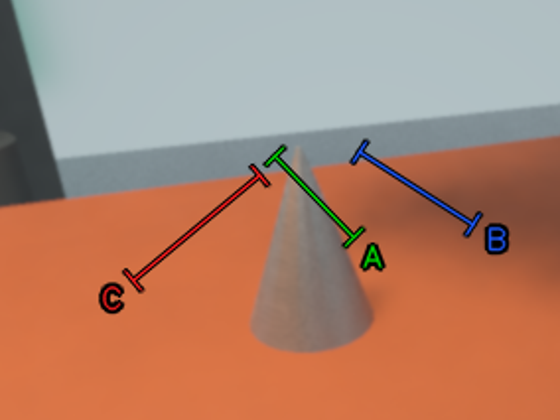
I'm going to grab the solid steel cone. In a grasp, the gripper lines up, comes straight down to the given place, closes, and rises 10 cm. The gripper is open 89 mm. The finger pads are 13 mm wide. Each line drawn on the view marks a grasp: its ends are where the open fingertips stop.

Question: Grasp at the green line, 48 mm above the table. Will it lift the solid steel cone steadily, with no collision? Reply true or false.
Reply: true
